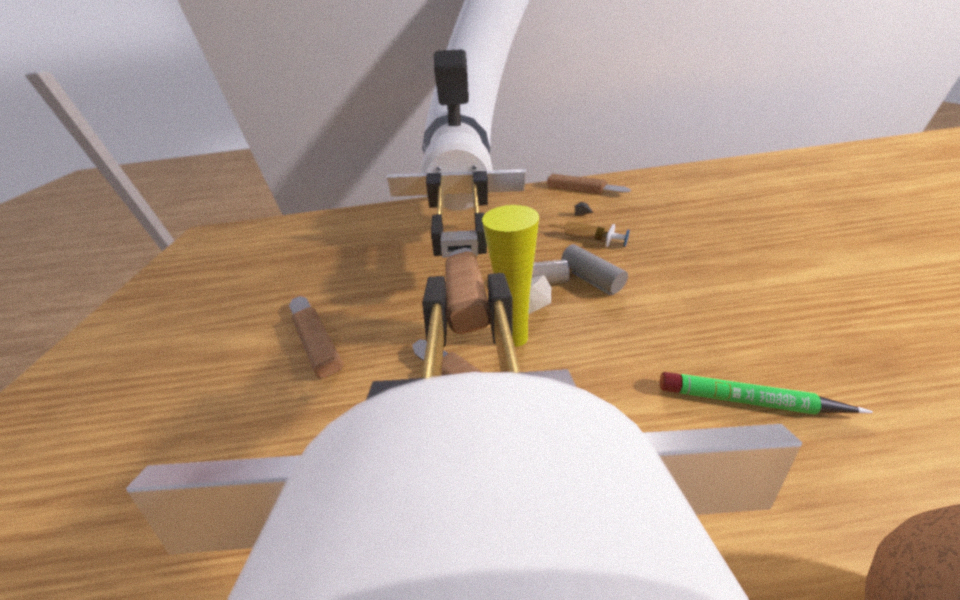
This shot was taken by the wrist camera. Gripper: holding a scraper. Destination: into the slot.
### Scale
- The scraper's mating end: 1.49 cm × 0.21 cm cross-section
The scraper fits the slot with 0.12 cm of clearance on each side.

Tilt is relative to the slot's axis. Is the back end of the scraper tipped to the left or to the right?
right

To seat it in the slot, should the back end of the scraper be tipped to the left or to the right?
left

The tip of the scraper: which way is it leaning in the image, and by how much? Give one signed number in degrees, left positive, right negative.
2.0°

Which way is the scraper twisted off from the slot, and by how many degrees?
Counterclockwise, 12.5°

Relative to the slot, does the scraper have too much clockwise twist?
No.

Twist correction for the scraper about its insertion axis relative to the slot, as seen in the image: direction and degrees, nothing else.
clockwise 12.5°

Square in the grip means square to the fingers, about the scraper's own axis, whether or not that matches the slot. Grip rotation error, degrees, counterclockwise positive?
+12.5°

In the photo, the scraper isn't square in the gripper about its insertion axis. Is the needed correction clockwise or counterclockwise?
Clockwise

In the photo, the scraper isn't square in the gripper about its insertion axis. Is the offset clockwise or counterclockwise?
Counterclockwise

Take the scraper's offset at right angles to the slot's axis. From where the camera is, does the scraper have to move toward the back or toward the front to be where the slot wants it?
back

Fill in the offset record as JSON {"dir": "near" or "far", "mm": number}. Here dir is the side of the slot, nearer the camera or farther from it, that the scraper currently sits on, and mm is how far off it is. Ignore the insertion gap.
{"dir": "near", "mm": 3}
